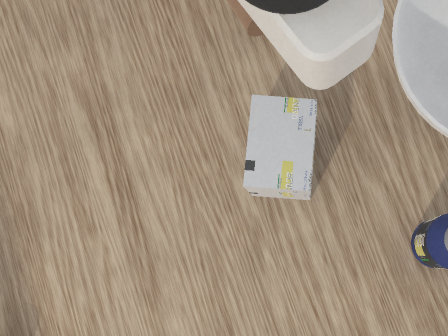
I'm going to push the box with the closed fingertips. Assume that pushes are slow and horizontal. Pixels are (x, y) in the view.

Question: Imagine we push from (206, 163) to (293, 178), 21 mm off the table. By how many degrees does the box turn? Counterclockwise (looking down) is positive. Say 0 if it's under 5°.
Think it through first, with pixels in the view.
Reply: In the view, it goes mostly right.
The center of mass is at (282, 150).
The push's line passes below the center of mass.
Pushing right, below the center of mass, turns it counterclockwise.
Answer: 53
